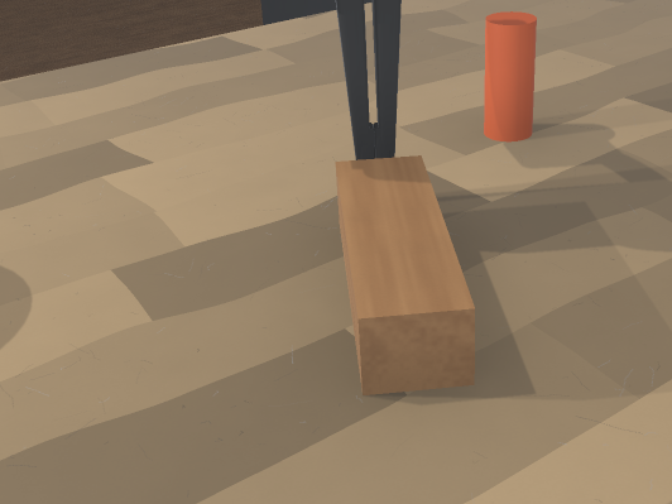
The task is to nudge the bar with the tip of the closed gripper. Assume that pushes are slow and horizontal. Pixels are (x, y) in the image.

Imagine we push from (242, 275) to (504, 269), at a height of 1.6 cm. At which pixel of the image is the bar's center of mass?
(396, 259)

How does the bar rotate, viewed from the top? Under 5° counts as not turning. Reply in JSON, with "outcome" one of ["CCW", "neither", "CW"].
{"outcome": "CCW"}
